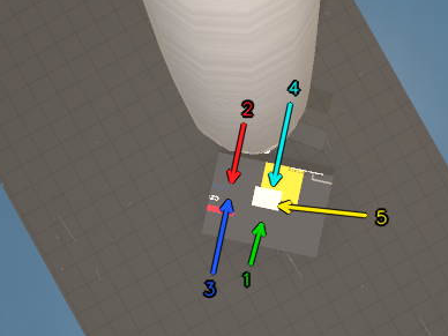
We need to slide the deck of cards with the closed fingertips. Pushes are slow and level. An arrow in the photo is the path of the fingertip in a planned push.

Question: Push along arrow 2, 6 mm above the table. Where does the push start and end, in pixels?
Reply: From (243, 124) to (231, 181)

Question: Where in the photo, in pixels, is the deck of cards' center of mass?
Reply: (267, 204)

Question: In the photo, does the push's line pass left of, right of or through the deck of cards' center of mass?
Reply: Left of it

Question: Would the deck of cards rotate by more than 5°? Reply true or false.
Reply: true
